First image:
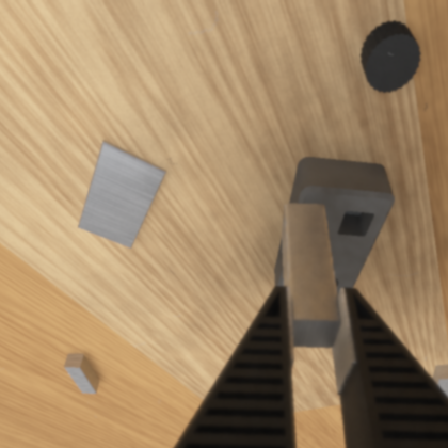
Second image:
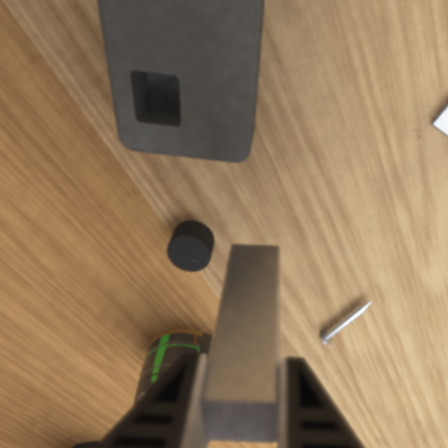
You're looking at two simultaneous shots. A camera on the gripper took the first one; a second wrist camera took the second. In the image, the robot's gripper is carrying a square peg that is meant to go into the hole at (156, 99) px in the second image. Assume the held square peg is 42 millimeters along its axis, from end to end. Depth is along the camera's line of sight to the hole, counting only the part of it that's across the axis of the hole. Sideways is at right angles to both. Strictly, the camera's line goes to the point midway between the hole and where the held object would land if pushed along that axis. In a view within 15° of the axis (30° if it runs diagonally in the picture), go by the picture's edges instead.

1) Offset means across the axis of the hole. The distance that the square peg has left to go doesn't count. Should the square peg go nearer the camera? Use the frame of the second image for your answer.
Yes
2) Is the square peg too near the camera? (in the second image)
No
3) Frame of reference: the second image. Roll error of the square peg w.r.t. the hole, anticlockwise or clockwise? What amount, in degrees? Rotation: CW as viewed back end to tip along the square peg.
Anticlockwise, 5 deg
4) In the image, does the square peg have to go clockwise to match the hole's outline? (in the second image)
Yes.
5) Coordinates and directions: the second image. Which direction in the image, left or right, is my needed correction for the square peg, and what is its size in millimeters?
Left, 36 mm
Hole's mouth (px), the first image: (355, 224)
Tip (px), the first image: (302, 219)
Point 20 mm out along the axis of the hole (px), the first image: (363, 259)
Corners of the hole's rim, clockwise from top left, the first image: (345, 210), (375, 213), (365, 236), (336, 234)
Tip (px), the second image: (255, 265)
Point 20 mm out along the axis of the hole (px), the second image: (132, 122)
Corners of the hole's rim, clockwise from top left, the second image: (129, 69), (179, 75), (181, 127), (135, 121)
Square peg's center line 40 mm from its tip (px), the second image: (241, 413)
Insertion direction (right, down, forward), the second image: [0.03, -0.66, 0.75]
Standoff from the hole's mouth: 32 mm
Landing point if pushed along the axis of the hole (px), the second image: (261, 203)
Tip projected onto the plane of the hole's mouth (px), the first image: (296, 159)
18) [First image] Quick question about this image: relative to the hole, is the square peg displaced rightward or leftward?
It's displaced leftward.
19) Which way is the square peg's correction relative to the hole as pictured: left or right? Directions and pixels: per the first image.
Right
